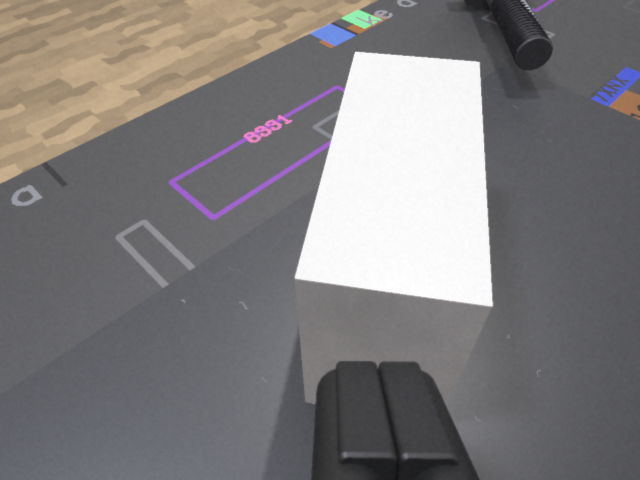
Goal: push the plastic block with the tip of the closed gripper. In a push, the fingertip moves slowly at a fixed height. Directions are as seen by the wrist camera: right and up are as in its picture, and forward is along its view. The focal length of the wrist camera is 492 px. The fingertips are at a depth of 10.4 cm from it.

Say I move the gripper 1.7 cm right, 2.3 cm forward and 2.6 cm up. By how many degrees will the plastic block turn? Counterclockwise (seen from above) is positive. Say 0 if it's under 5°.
10
